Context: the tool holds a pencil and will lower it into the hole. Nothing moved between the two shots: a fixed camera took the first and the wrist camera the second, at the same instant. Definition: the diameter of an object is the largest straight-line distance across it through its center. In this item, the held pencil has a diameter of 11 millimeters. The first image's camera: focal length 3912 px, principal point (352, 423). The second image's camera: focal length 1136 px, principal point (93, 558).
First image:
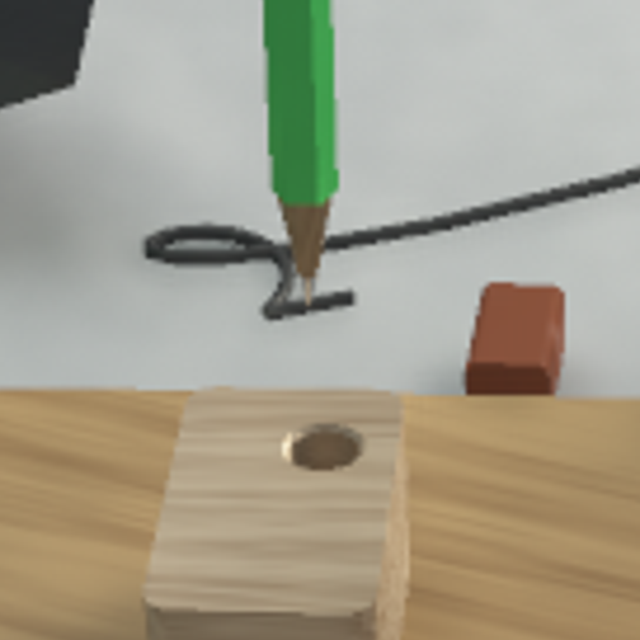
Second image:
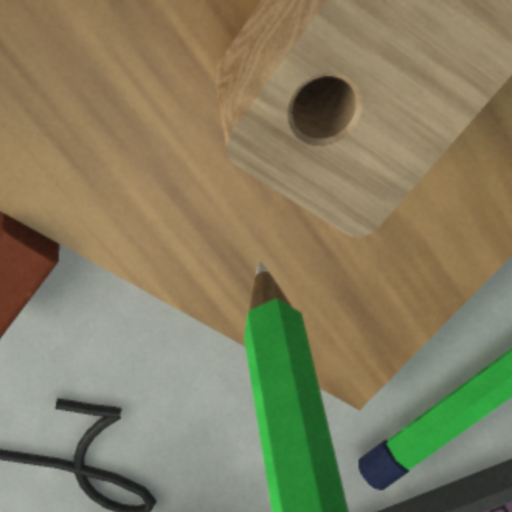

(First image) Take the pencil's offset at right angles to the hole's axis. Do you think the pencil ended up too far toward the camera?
No

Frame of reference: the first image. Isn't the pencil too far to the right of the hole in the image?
No

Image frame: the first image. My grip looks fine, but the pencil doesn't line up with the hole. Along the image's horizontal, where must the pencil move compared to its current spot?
To the right of it.

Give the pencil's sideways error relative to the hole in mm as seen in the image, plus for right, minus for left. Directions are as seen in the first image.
-1.2 mm
